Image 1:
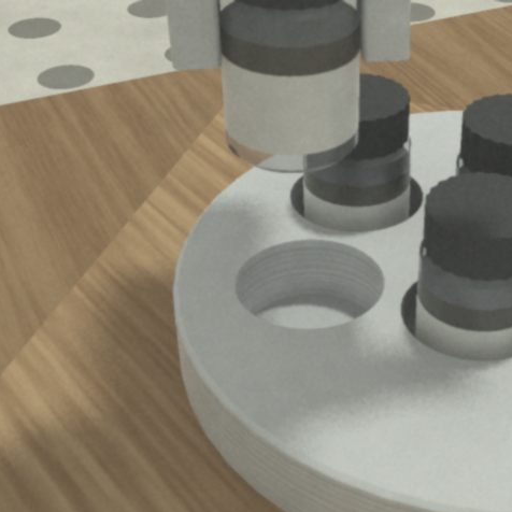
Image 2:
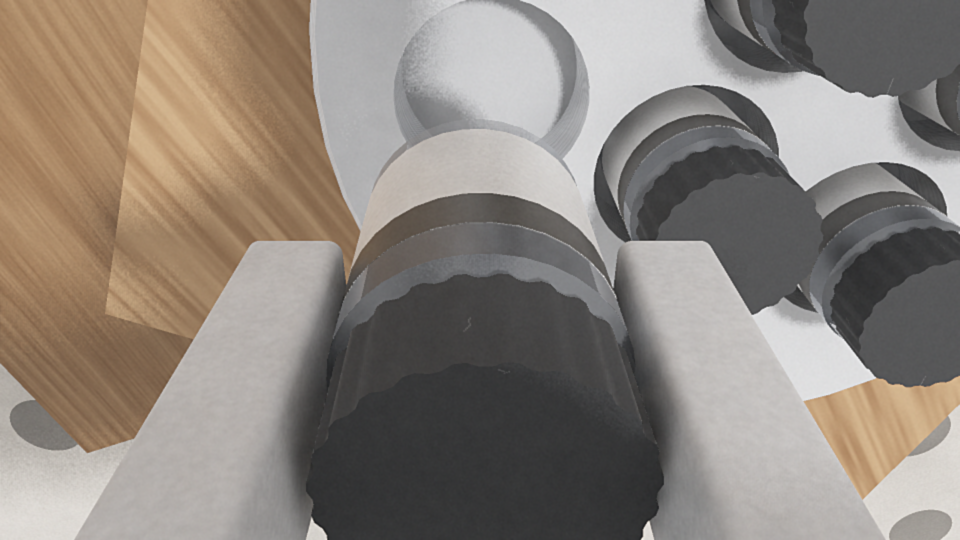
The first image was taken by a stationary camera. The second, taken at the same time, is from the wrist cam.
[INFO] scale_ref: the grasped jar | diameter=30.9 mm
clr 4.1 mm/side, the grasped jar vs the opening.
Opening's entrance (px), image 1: (310, 281)
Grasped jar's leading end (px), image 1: (292, 143)
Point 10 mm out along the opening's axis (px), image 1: (309, 250)
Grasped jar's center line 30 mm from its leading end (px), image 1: (290, 24)
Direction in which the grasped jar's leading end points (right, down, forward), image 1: [-0.04, 0.81, 0.58]
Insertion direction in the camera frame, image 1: [-0.03, 0.82, 0.58]
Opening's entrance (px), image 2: (491, 100)
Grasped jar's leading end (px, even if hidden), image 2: (475, 215)
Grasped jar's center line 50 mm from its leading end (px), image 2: (485, 484)
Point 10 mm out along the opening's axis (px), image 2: (493, 116)
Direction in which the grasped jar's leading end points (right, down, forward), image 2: [-0.02, -0.52, 0.85]
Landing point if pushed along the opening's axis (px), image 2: (474, 118)
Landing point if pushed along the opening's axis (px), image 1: (297, 290)
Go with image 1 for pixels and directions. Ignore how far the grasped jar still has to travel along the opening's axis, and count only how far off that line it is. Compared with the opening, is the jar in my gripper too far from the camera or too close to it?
It's too close to the camera.
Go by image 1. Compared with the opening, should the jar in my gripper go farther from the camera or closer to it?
It should go farther from the camera.
